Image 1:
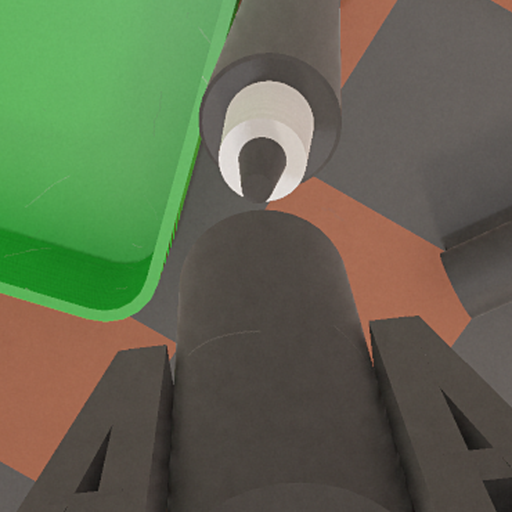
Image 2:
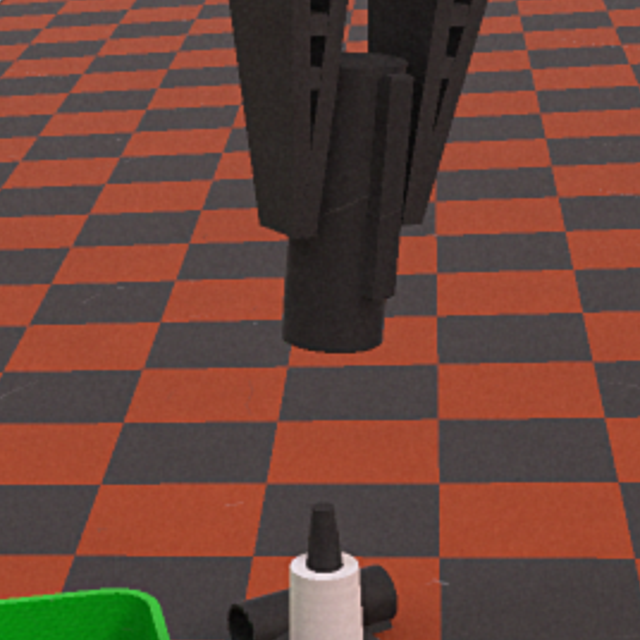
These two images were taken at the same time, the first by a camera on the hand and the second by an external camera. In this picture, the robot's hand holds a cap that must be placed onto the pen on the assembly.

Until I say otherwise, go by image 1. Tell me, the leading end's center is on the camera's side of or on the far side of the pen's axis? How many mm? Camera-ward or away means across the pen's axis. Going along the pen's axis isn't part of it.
1 mm to the camera's side
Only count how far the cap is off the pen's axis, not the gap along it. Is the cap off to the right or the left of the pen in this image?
The right
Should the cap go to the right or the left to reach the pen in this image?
The left
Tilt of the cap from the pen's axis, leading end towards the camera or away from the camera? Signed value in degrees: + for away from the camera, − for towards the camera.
1
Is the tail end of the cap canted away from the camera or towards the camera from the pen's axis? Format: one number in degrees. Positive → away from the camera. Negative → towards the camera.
-1
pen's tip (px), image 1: (256, 189)
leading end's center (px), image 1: (263, 287)
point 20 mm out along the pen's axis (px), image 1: (243, 259)
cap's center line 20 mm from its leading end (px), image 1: (275, 399)
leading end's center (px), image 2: (331, 339)
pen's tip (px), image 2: (323, 506)
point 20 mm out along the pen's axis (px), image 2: (320, 388)
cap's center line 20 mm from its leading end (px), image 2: (341, 210)
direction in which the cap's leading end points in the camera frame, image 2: [0.00, 0.93, 0.37]
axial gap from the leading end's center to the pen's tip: 27 mm
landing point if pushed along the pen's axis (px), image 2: (334, 502)
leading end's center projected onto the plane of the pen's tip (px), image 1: (277, 185)
